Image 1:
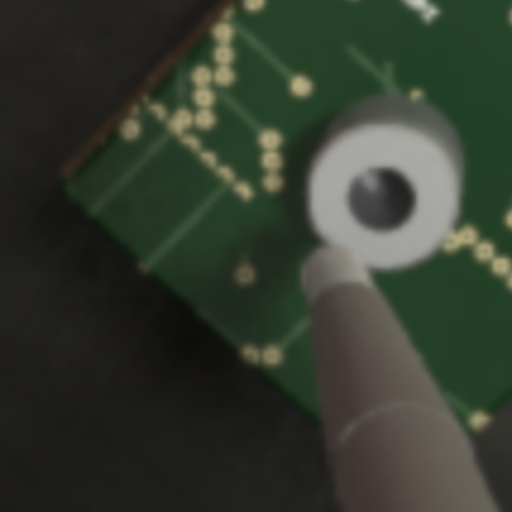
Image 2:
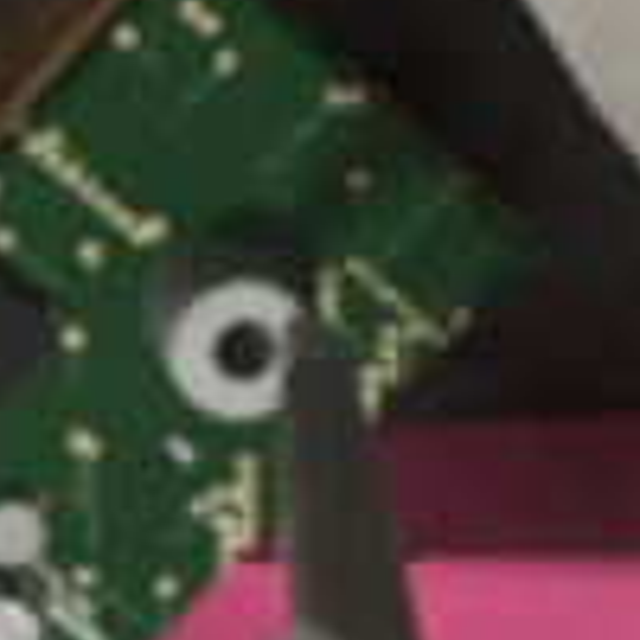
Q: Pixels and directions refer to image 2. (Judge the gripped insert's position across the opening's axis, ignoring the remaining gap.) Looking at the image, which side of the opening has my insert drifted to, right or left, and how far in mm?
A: Right, 2.5 mm

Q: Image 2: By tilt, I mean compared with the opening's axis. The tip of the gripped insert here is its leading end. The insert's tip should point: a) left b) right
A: a

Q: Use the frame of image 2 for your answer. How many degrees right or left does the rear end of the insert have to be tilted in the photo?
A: 10° right.

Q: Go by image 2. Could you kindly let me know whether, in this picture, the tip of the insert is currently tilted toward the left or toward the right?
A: The tip is tilted toward the right.

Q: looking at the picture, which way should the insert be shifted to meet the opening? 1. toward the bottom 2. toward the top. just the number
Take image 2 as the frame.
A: 1

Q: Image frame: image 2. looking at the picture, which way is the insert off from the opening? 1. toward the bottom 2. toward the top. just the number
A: 2

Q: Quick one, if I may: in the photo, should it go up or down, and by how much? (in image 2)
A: Down, 3.6 mm
